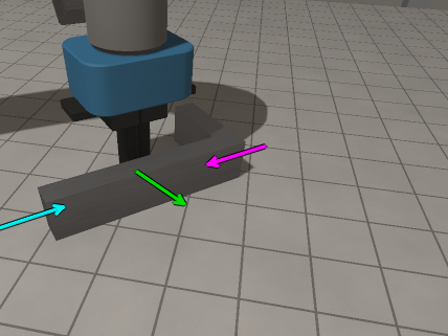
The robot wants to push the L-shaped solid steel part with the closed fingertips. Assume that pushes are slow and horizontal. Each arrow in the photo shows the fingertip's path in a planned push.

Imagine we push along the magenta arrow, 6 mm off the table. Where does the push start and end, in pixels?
From [264, 146] to [208, 164]

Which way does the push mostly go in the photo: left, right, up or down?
left

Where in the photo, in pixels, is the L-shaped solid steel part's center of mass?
[166, 167]

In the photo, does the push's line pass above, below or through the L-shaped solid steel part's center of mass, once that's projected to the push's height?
Through it

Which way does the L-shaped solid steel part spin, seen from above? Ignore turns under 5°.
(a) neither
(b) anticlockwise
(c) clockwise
a
